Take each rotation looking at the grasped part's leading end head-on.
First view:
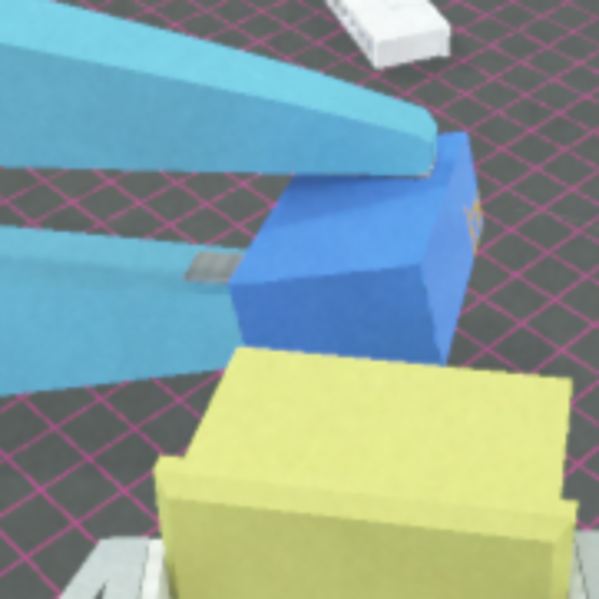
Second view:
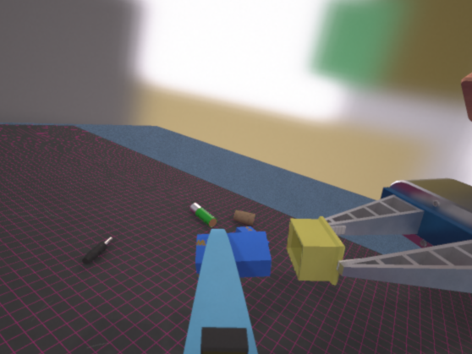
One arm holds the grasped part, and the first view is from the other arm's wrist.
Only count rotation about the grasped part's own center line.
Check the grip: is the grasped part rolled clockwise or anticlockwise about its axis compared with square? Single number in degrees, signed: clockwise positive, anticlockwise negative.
-11
